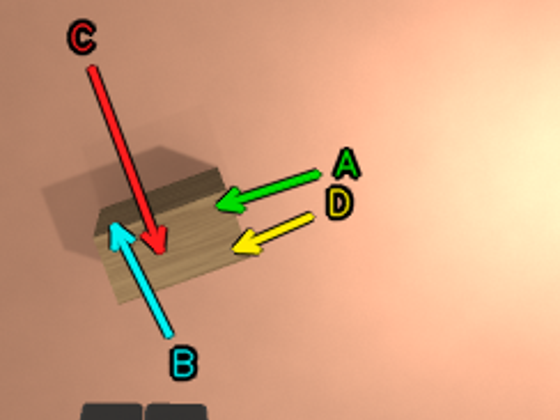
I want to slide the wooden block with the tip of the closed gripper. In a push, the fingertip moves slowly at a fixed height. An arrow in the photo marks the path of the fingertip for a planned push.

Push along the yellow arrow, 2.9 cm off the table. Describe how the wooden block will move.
It slides, and turns clockwise by about 15° (seen from above).
